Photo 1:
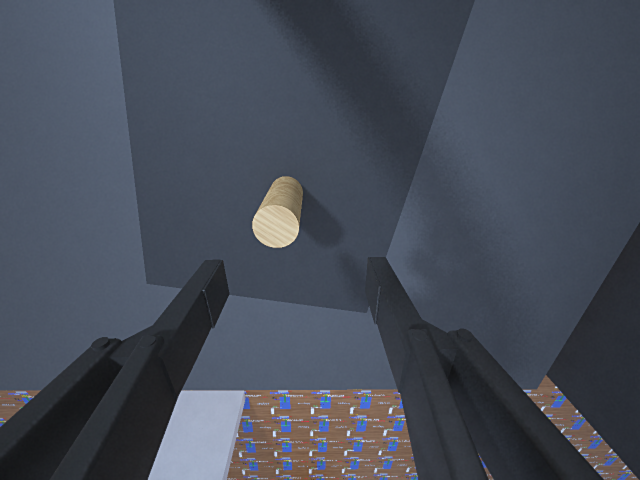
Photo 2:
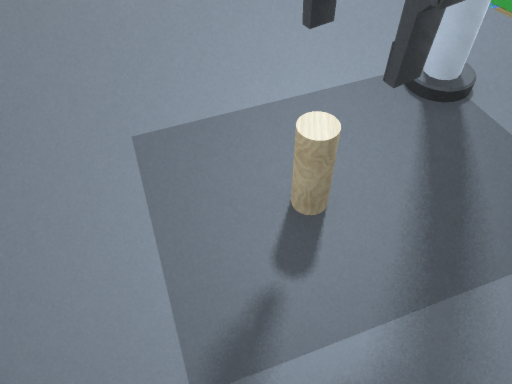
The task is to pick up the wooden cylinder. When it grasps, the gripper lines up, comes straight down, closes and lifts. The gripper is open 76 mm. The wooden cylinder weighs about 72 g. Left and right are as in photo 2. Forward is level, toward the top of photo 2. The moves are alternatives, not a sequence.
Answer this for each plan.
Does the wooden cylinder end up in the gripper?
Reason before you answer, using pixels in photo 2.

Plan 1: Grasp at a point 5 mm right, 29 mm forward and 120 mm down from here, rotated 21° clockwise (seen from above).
Open fingertips: (324, 122) and (348, 176)
Their height above the table: 65 mm
Way in: clear.
The fingers overlap it by 39 mm from their tips.
They only catch its edge, so the first finger pushes it aside.
Answer: No.

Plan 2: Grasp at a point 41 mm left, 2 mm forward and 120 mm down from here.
Open fingertips: (266, 145) and (313, 196)
Their height above the table: 64 mm
Way in: clear.
The fingers overlap it by 39 mm from their tips.
They meet a corner or a slope.
That's too steep for friction to hold.
Answer: No.

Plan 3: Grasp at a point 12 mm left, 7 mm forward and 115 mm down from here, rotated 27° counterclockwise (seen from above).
Open fingertips: (284, 145) and (359, 176)
Their height above the table: 70 mm
Way in: clear.
The fingers overlap it by 34 mm from their tips.
Width at the pads: 40 mm
Once gripped, the pads press on it head-on.
Weight: about 72 g
Center of mass: (313, 166), 6 mm horizontally from the middle of where it's gripped
The pads can hold that.
Answer: Yes.

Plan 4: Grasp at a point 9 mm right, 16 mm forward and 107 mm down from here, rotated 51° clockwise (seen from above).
Open fingertips: (333, 176) and (351, 121)
Their height above the table: 77 mm
Way in: clear.
The fingers overlap it by 26 mm from their tips.
They only catch its edge, so the first finger pushes it aside.
Answer: No.

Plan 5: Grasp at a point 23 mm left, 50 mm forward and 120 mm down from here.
Open fingertips: (282, 113) and (327, 156)
Their height above the table: 64 mm
Way in: a finger hits the wooden cylinder at (339, 121).
Answer: No.

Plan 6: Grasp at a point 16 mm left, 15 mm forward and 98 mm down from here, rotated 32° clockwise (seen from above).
Open fingertips: (320, 172) and (314, 113)
Their height above the table: 86 mm
Way in: clear.
The fingers overlap it by 17 mm from their tips.
Width at the pads: 37 mm
Once gripped, the pads press on it head-on.
Weight: about 72 g
Center of mass: (313, 166), 0 mm horizontally from the middle of where it's gripped
The pads can hold that.
Answer: Yes.

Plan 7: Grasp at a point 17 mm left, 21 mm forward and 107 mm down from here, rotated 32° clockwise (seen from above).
Open fingertips: (317, 174) and (311, 117)
Their height above the table: 77 mm
Way in: clear.
The fingers overlap it by 26 mm from their tips.
Width at the pads: 39 mm
Once gripped, the pads press on it head-on.
Weight: about 72 g
Center of mass: (313, 166), 0 mm horizontally from the middle of where it's gripped
The pads can hold that.
Answer: Yes.

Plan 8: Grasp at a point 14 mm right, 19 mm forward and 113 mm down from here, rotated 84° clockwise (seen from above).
Open fingertips: (317, 167) and (376, 132)
Their height above the table: 71 mm
Way in: a finger hits the wooden cylinder at (319, 141).
Answer: No.
